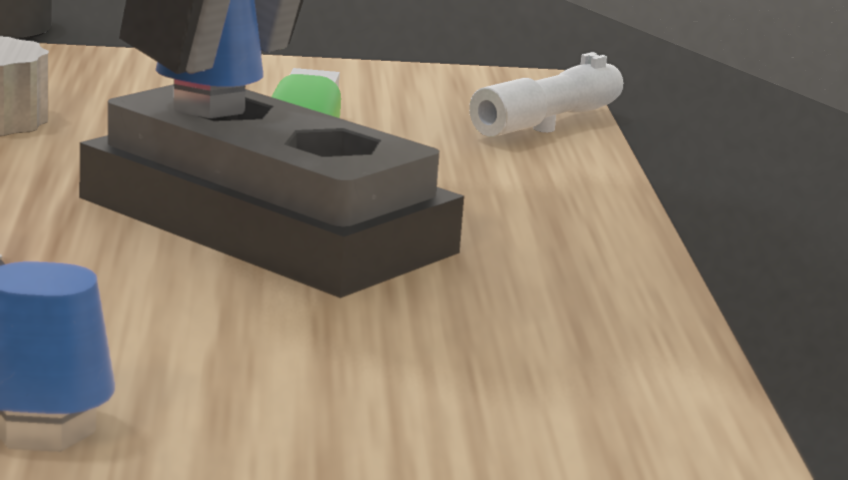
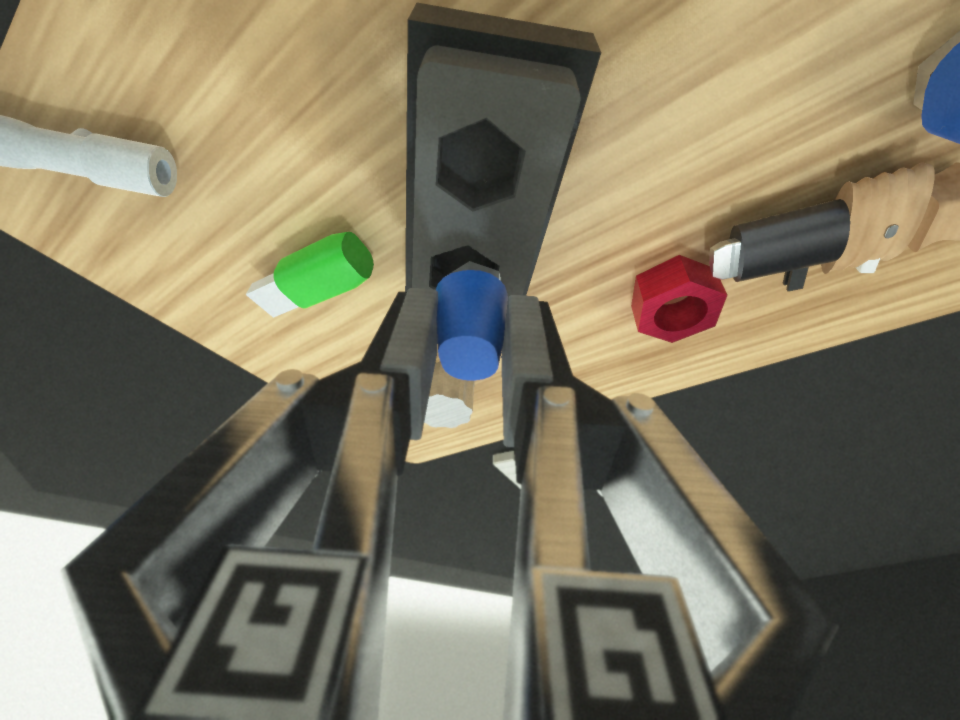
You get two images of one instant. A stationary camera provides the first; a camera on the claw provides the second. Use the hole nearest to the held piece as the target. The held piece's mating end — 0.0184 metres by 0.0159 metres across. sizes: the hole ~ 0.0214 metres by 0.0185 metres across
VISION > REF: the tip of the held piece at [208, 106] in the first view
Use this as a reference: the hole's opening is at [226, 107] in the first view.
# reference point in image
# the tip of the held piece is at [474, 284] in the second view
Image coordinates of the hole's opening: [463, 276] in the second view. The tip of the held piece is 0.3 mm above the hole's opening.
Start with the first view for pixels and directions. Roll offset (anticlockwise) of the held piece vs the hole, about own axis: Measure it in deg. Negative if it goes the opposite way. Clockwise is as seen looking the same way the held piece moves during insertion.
16

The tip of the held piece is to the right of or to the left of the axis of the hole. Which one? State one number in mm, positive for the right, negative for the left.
-4.1

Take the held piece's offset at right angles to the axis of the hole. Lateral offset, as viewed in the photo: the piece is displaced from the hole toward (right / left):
Left

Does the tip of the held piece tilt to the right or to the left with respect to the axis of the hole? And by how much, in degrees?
0 degrees

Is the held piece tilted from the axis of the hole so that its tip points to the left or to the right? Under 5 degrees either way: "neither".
neither

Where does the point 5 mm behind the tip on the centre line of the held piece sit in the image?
[209, 85]

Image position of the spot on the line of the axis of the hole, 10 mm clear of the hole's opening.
[228, 65]

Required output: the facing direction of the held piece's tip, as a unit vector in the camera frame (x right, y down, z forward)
[-0.07, 0.94, 0.35]

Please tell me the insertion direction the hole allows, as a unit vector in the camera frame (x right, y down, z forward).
[-0.07, 0.94, 0.35]

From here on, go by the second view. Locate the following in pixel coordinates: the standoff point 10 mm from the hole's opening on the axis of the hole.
[460, 300]

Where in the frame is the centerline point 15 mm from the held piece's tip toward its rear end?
[471, 321]

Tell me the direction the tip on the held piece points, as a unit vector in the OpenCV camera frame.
[0.06, -0.77, 0.63]

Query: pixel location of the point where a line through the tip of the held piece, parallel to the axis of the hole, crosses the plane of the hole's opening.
[474, 284]

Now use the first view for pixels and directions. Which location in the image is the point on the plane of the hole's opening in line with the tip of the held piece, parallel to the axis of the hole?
[208, 108]
